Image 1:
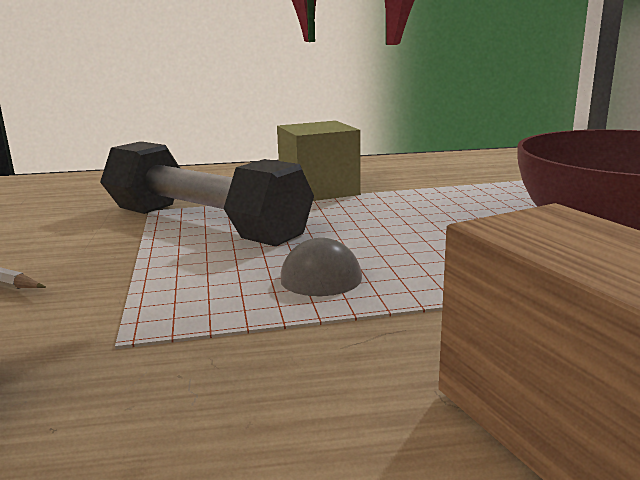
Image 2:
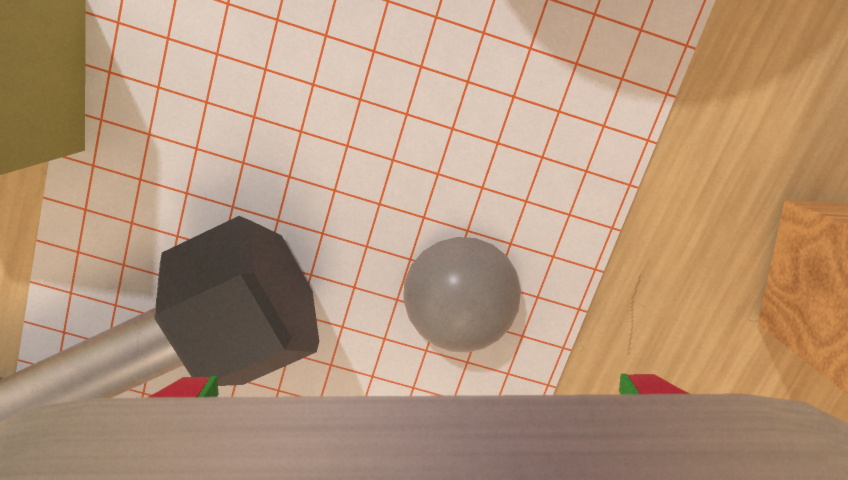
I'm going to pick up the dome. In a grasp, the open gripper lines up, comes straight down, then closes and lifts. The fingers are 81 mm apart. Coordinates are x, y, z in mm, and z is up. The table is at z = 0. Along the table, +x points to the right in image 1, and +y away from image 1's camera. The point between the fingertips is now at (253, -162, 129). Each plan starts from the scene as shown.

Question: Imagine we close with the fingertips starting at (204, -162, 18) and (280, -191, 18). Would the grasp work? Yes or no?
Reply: No

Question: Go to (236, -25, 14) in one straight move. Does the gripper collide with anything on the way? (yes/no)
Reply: yes

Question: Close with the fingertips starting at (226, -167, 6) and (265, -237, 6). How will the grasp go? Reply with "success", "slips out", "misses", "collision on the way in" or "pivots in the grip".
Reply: success

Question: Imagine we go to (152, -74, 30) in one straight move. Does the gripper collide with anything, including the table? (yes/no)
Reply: yes

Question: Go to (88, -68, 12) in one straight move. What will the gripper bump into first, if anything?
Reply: The dumbbell
